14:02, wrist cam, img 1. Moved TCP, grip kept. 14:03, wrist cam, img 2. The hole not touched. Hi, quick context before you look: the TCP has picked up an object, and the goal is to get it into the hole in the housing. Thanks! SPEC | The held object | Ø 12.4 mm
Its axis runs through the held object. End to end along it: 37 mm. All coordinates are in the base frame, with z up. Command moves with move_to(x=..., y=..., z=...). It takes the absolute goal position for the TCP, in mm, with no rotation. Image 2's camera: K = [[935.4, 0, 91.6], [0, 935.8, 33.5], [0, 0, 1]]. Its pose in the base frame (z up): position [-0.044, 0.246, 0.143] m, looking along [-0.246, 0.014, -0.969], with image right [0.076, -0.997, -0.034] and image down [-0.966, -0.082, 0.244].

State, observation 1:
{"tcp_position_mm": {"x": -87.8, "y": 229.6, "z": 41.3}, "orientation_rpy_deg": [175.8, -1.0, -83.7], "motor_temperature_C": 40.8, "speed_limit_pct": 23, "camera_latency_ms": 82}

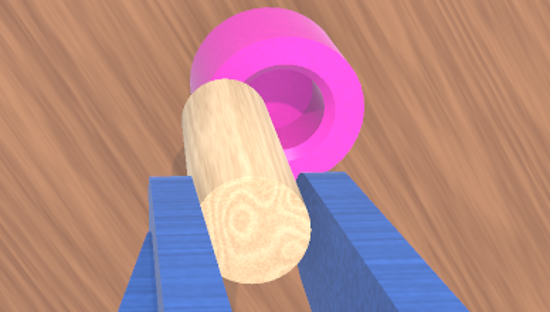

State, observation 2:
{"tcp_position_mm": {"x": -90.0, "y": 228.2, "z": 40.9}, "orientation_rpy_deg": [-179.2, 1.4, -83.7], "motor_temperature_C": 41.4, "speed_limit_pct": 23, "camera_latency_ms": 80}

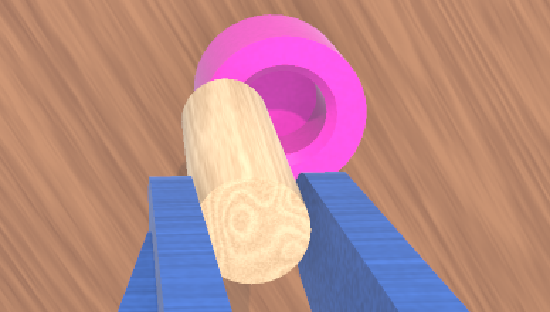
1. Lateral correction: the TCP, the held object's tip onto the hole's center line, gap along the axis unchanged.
move_to(x=-88.8, y=219.8, z=40.9)

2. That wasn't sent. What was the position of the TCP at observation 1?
{"x": -87.8, "y": 229.6, "z": 41.3}

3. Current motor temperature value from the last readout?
41.4 C

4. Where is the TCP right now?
{"x": -90.0, "y": 228.2, "z": 40.9}
